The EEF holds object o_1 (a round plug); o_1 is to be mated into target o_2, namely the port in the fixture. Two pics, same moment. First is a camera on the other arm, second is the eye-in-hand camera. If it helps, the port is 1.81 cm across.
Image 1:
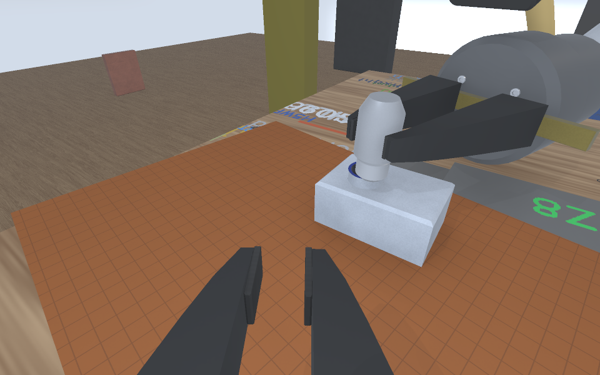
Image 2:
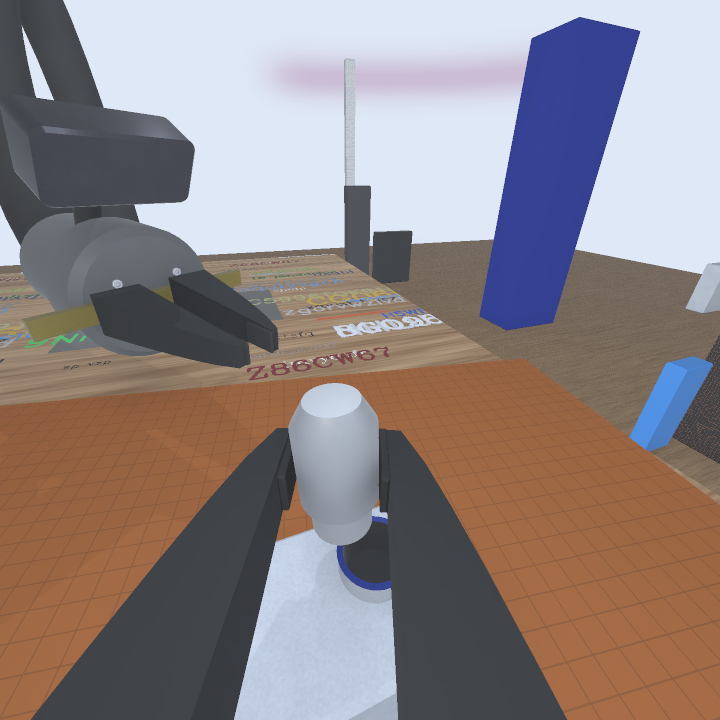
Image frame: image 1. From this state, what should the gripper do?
Tilt the round plug's top 2 deg away from the viewer, pivoting on its lower end. Shift the round plug 3 mm to the left and 11 mm away from the viewer. Then slide it straight in.
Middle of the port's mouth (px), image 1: (366, 169)
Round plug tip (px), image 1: (370, 175)
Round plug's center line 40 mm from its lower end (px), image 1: (383, 105)
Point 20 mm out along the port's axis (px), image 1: (370, 138)
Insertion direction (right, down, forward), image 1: [0.00, 0.84, 0.54]
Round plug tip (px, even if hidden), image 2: (343, 523)
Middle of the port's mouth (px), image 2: (374, 549)
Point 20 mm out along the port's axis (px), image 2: (377, 501)
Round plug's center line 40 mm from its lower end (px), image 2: (332, 413)
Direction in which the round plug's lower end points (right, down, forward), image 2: [0.04, 0.89, 0.46]
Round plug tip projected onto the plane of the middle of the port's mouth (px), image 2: (343, 529)
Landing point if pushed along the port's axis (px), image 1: (370, 180)
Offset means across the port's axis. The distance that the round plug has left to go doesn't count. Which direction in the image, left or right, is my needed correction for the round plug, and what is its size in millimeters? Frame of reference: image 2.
Right, 9 mm
